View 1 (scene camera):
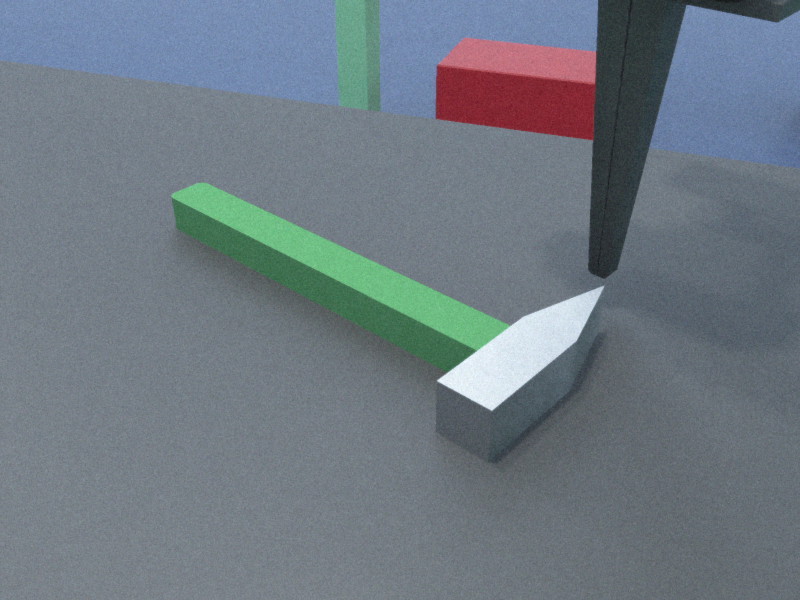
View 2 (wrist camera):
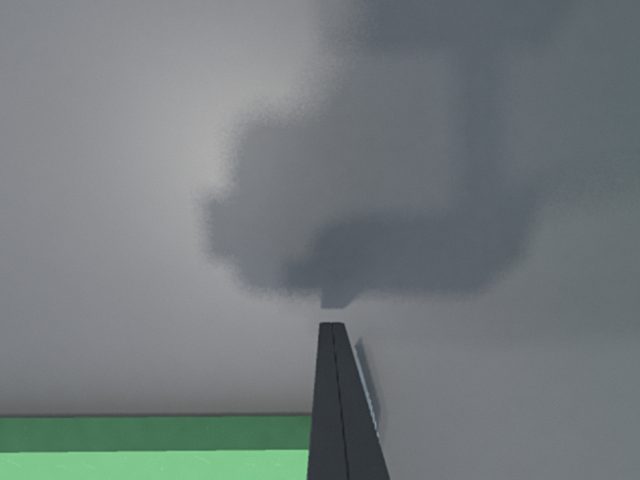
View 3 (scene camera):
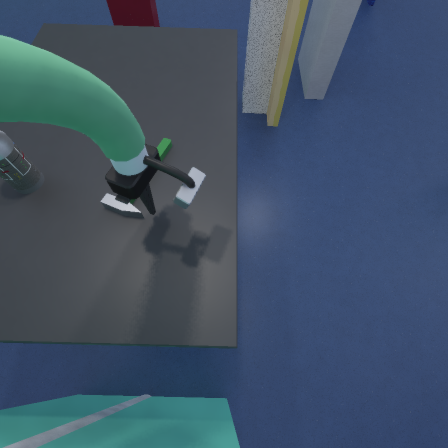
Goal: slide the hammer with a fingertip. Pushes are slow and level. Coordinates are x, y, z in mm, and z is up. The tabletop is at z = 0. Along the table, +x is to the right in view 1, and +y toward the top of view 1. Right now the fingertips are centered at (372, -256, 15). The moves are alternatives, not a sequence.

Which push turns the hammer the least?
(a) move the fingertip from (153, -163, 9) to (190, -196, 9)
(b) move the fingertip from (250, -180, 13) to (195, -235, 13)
(a)
